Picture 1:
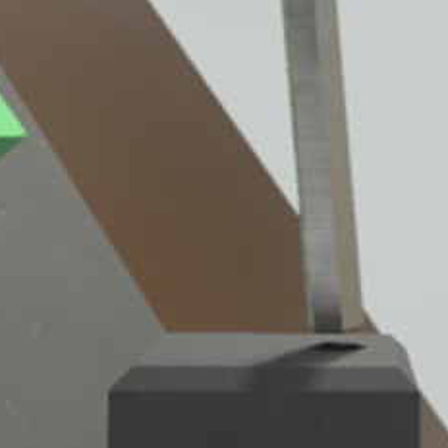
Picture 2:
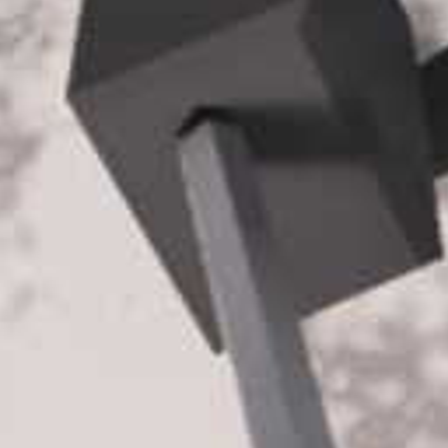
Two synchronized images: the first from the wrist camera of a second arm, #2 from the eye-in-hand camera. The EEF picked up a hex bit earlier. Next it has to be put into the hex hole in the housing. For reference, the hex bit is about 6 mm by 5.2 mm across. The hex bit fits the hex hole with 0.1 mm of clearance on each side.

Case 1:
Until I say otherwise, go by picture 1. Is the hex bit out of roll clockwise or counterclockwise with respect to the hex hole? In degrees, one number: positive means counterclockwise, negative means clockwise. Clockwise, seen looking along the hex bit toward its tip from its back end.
-18
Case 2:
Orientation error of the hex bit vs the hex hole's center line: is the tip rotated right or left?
right
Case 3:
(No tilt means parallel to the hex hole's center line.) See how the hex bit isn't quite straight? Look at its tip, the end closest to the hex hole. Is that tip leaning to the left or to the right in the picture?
Right
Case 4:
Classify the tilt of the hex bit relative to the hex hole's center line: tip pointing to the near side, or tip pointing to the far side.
far side
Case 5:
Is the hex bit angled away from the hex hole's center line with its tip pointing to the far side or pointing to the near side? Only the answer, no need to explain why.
far side
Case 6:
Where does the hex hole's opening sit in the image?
(337, 346)
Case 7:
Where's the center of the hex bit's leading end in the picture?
(336, 327)
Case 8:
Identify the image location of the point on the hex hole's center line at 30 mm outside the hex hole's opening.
(337, 53)
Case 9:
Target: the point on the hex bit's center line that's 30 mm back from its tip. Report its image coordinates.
(311, 35)
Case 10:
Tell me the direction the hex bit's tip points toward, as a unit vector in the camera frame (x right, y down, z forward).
[0.09, 1.00, 0.04]
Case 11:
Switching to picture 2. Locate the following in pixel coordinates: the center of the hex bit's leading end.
(212, 148)
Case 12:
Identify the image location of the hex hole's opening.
(213, 134)
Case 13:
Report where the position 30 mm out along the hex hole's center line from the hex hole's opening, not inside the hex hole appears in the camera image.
(204, 365)
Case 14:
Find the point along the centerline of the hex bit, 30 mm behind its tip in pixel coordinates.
(275, 384)
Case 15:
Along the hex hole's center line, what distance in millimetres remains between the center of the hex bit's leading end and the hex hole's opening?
2.0 mm
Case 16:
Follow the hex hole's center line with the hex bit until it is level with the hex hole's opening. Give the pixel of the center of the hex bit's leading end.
(212, 135)
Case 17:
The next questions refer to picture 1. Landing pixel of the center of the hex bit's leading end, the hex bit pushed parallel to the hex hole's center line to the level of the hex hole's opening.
(336, 346)
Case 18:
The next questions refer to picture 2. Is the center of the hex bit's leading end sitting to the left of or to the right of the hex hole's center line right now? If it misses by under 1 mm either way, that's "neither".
neither
